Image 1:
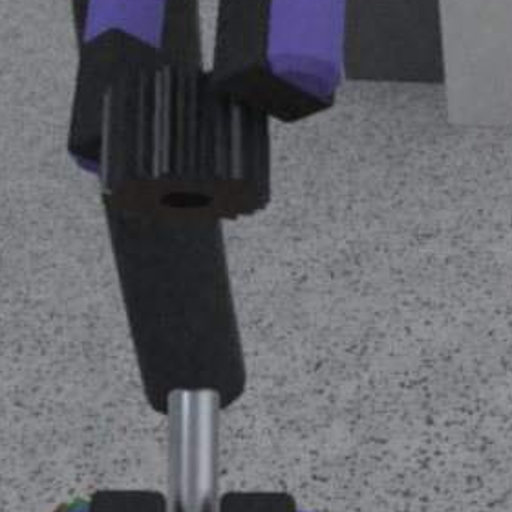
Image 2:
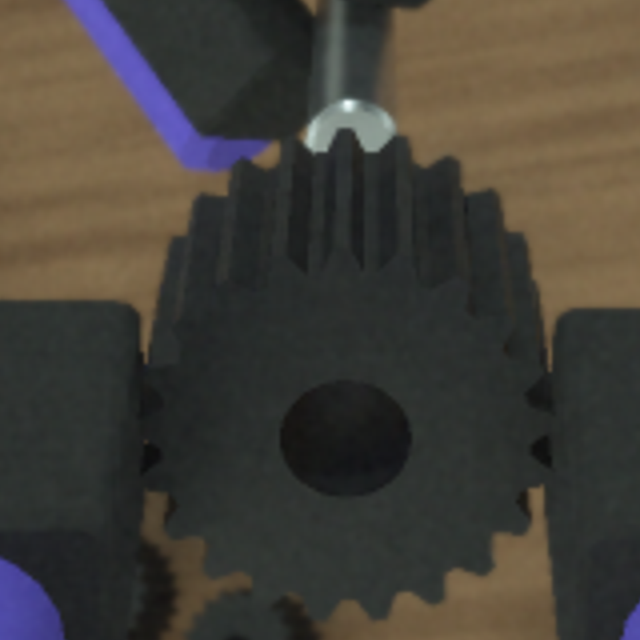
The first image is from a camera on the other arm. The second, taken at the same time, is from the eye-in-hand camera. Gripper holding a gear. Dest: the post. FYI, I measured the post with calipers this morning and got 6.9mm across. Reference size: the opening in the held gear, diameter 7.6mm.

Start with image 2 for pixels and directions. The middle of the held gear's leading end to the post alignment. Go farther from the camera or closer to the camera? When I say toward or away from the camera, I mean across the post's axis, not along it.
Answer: Farther
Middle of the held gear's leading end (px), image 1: (185, 200)
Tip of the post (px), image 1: (194, 391)
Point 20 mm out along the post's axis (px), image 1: (195, 249)
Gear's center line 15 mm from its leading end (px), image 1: (186, 102)
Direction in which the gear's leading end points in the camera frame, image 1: [-0.01, 0.96, -0.28]
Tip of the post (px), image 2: (352, 145)
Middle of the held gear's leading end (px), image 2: (348, 303)
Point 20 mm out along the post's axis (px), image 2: (349, 278)
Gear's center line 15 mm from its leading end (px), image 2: (345, 437)
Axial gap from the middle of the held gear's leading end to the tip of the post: 26.9 mm
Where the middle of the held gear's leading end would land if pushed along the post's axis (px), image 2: (353, 119)
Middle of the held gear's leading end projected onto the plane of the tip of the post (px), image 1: (182, 390)
